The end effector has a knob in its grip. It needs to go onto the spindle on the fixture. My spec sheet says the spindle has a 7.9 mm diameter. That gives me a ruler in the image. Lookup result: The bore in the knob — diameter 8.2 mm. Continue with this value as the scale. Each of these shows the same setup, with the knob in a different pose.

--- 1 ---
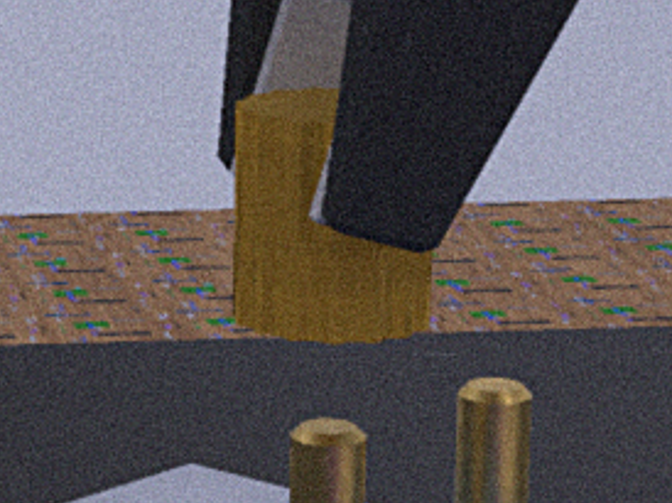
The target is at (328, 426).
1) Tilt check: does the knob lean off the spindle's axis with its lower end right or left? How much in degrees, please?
0.0°
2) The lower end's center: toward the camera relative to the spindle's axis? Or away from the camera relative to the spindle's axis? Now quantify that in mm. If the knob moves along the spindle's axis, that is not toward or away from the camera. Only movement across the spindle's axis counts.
0.0 mm
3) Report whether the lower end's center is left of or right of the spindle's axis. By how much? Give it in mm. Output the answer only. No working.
0.0 mm
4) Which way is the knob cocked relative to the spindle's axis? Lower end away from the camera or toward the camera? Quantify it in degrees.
0.0°

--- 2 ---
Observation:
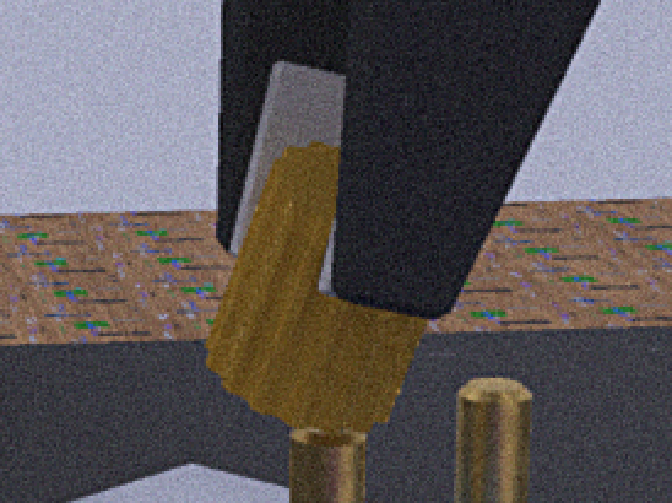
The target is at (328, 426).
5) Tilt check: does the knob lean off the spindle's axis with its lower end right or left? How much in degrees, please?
Left, 17.4°
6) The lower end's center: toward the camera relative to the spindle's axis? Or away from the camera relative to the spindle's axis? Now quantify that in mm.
Toward, 0.9 mm
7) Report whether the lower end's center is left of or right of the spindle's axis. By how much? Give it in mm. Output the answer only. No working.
Left, 3.3 mm
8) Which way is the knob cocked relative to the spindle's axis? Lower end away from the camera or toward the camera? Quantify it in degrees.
Away, 15.4°

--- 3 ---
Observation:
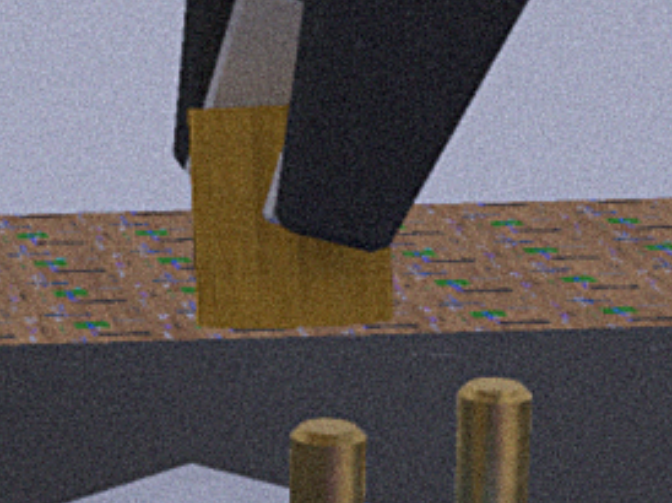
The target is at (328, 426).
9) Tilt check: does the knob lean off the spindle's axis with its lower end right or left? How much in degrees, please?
Right, 3.7°
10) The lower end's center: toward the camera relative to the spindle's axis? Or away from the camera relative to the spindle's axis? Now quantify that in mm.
Away, 0.6 mm
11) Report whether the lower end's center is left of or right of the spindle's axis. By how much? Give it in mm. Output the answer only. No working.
Left, 3.7 mm
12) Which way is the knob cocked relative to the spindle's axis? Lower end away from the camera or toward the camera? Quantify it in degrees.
Toward, 10.8°

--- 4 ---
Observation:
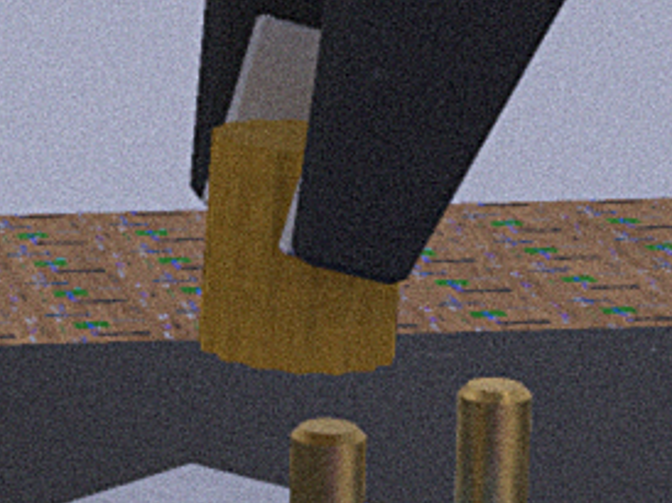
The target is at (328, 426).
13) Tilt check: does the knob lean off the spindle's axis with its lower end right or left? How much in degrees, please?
Left, 3.0°
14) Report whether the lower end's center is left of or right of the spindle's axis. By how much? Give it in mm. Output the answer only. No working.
Left, 3.6 mm
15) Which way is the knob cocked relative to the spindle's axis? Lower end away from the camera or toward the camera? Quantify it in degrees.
Toward, 1.2°

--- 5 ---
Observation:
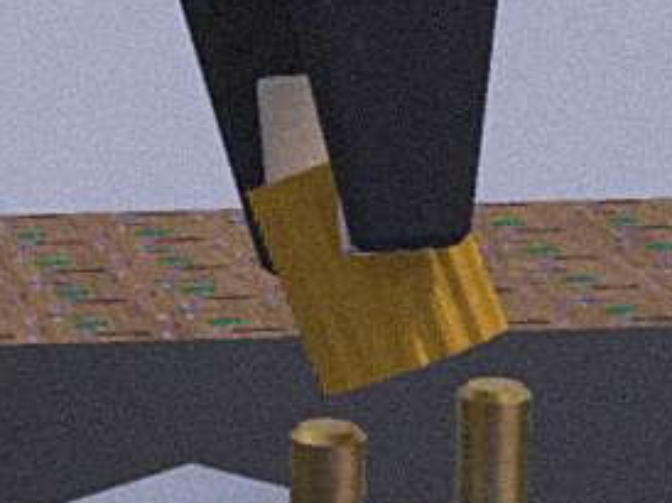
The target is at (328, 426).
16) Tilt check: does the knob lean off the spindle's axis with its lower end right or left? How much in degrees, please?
Right, 22.5°
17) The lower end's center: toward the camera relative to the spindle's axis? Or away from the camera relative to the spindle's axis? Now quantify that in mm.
Away, 2.2 mm
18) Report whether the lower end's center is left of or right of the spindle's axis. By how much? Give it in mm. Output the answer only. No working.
Right, 8.8 mm
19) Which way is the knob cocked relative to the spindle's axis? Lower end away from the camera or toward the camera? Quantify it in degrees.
Toward, 10.4°

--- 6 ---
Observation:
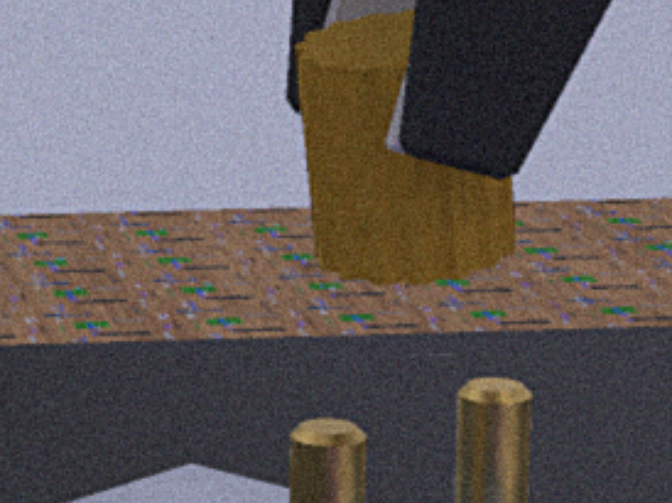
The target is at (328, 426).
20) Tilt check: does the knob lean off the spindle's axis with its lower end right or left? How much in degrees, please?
Right, 6.4°
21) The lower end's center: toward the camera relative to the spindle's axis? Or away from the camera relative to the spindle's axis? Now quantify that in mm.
Toward, 2.6 mm
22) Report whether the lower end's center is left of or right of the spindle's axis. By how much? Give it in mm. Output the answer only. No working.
Right, 8.5 mm
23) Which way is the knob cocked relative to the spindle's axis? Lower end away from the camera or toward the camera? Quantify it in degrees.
Away, 7.0°

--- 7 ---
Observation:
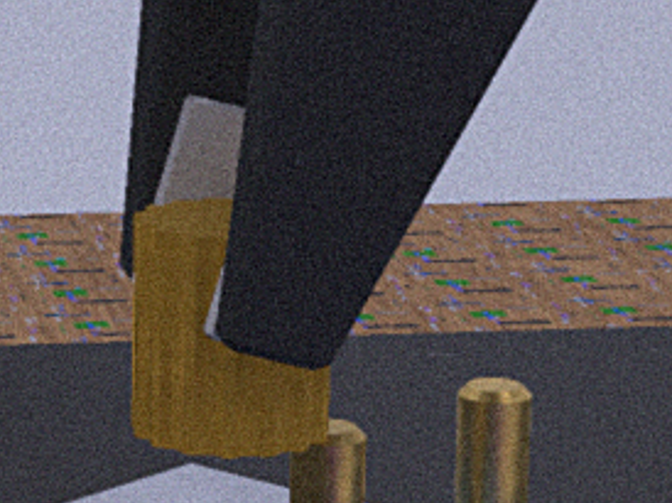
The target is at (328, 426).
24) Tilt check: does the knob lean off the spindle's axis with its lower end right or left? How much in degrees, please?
0.0°
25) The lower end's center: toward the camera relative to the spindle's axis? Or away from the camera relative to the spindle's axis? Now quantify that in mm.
Toward, 3.4 mm
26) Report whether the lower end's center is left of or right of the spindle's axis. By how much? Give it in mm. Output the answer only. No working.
Left, 10.3 mm
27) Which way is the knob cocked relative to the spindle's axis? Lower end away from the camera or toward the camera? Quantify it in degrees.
0.0°

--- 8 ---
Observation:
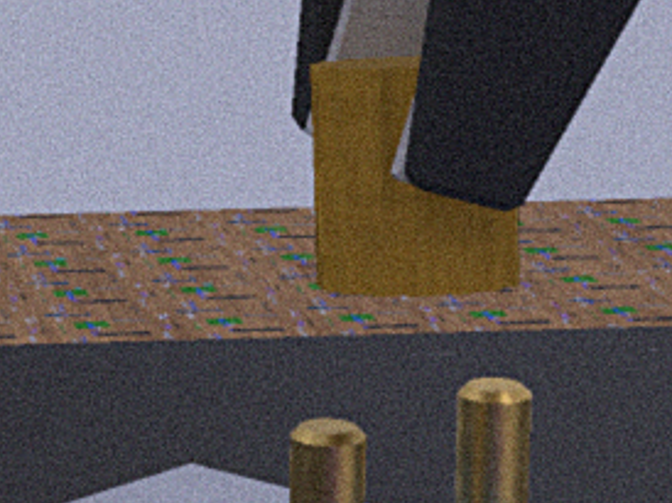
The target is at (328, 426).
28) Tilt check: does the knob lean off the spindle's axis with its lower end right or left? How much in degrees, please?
Right, 3.0°
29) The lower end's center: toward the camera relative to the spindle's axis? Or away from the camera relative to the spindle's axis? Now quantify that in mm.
Toward, 5.6 mm
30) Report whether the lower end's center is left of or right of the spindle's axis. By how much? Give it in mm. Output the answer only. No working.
Right, 8.8 mm
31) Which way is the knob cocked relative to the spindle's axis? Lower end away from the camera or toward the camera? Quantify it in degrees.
Toward, 6.3°
